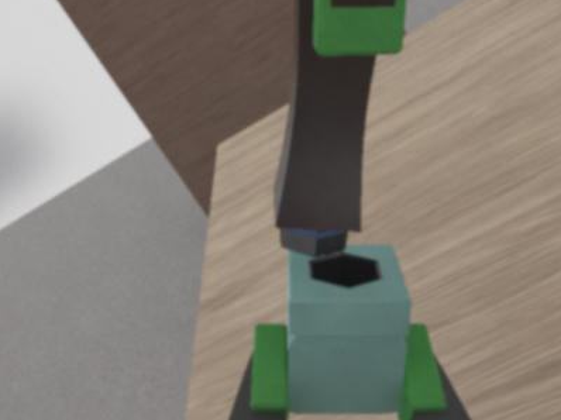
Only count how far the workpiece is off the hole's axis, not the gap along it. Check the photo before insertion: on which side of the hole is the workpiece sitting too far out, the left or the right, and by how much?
The left, 5.7 mm

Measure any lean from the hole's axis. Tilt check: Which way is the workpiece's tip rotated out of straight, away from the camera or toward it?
The tip is rotated 3° away from the camera.

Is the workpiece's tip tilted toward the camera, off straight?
No.

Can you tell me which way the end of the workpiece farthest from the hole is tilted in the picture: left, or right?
Right

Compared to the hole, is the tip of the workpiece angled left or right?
Left.

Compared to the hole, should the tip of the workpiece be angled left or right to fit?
Right.
